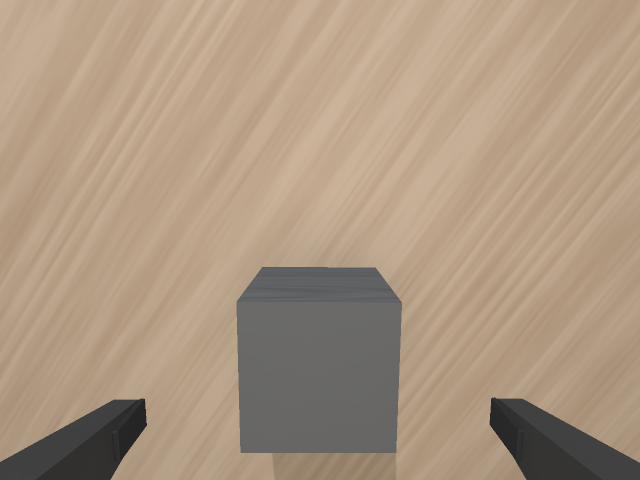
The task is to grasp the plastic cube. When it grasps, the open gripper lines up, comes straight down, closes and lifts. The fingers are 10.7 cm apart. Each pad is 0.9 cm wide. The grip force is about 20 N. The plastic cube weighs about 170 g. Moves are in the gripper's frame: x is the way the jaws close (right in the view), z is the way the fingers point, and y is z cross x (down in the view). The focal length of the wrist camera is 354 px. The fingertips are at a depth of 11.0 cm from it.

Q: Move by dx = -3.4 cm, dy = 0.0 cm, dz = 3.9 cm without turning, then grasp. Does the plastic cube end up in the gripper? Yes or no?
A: No
